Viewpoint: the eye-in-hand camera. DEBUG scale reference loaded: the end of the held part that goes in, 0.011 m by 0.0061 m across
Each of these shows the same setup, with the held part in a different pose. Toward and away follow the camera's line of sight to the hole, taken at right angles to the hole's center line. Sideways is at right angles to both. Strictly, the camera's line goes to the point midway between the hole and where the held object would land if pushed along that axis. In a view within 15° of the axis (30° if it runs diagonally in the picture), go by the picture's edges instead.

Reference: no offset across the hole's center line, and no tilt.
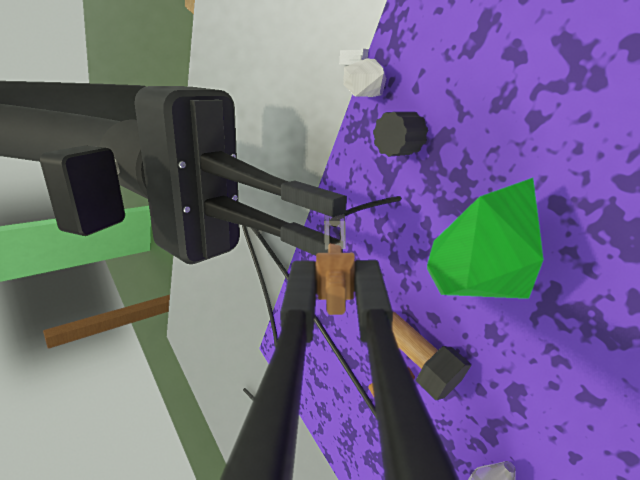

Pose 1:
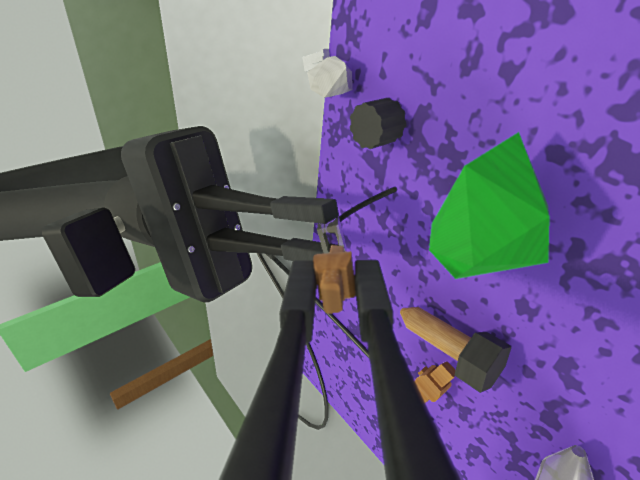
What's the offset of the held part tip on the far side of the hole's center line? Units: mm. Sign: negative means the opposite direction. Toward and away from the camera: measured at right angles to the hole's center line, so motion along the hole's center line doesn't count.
1

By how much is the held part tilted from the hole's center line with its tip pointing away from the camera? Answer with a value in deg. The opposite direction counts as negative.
0.3

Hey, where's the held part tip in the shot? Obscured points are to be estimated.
(338, 255)

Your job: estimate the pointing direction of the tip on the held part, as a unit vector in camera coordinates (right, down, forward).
[0.10, -0.31, 0.95]

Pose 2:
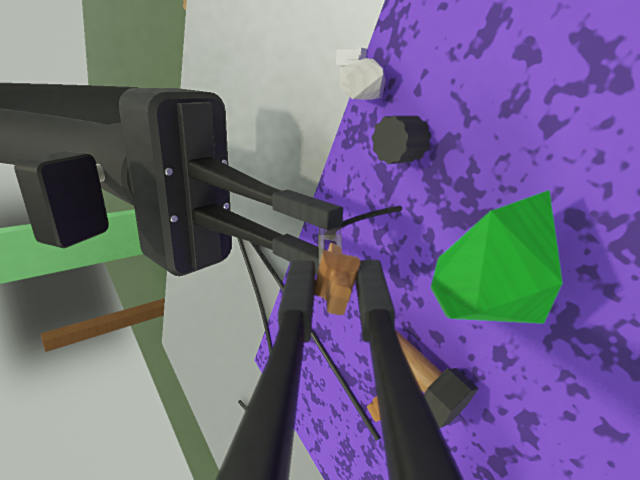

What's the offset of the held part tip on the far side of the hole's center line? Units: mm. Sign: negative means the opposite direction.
-1

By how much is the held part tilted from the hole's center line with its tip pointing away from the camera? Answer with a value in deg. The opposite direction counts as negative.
-0.1

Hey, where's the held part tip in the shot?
(333, 254)

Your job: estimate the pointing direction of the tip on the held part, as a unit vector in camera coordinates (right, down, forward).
[-0.01, -0.34, 0.94]

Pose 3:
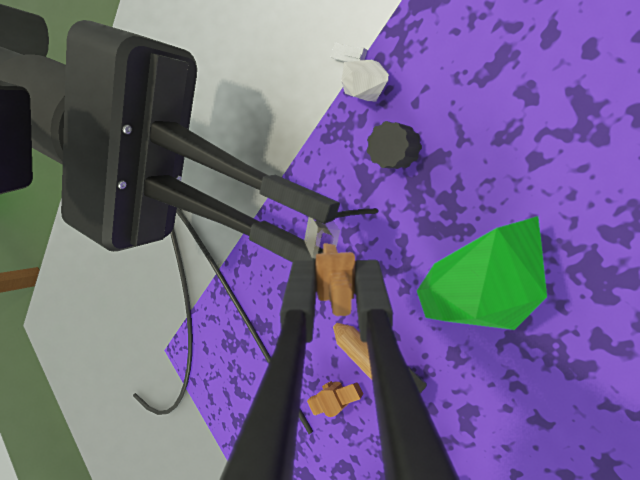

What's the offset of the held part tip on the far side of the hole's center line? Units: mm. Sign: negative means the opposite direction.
2

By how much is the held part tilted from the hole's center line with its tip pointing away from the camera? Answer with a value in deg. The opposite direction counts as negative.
4.3

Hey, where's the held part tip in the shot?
(329, 253)

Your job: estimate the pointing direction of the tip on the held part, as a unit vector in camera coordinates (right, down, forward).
[-0.07, -0.36, 0.93]

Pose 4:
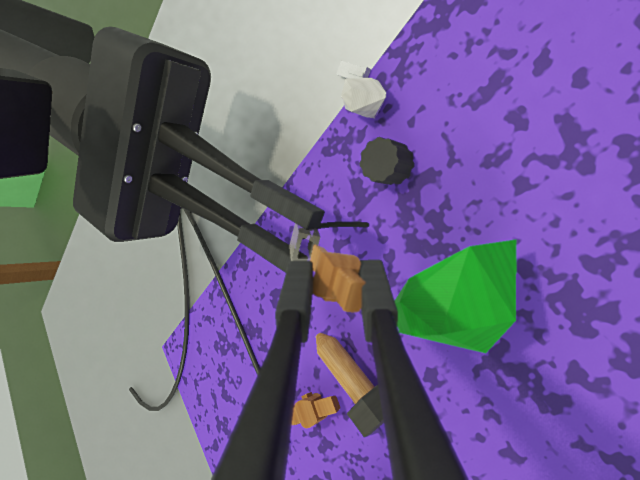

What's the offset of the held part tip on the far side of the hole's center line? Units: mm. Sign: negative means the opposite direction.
0

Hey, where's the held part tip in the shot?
(316, 255)

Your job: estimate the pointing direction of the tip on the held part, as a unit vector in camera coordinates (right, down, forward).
[-0.32, -0.30, 0.90]

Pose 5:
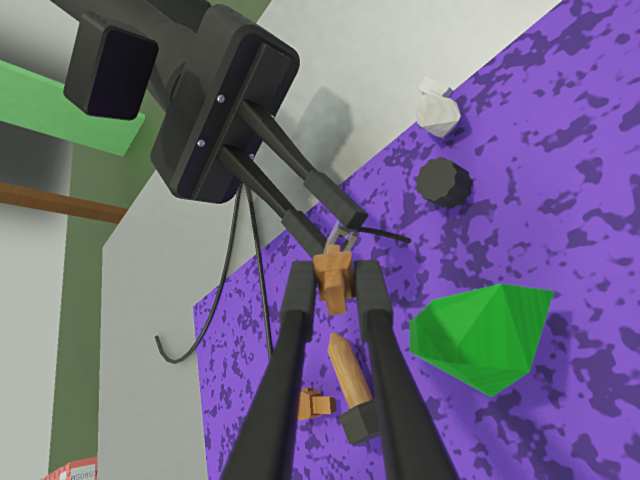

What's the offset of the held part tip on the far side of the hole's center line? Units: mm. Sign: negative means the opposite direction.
-1

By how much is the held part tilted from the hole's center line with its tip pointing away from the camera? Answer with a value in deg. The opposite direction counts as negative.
-1.0

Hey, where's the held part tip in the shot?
(334, 253)

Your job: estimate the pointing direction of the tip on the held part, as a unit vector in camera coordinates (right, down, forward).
[0.03, -0.34, 0.94]

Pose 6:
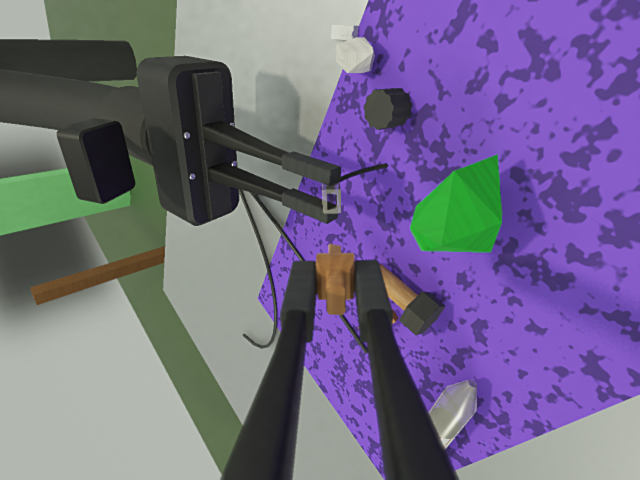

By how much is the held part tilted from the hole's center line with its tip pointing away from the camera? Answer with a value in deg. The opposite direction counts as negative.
7.7

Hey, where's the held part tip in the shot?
(335, 253)

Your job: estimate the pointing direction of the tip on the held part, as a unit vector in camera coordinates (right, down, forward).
[0.03, -0.34, 0.94]

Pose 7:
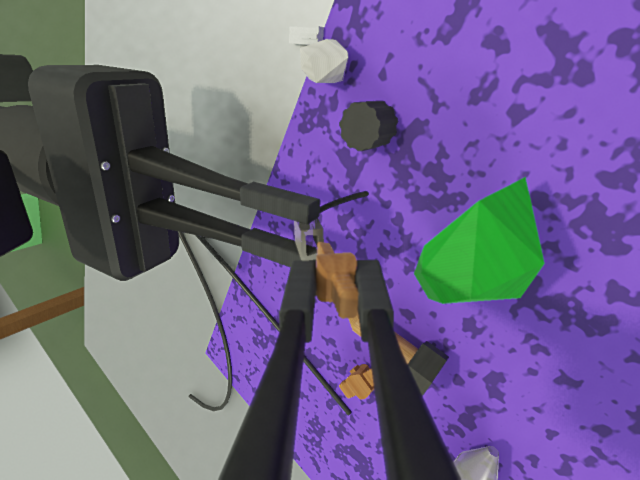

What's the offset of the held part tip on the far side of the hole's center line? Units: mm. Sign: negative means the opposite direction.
3

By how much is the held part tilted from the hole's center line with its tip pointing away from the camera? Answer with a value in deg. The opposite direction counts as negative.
0.0

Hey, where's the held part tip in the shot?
(323, 251)

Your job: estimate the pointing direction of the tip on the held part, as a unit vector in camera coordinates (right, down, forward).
[-0.20, -0.40, 0.89]
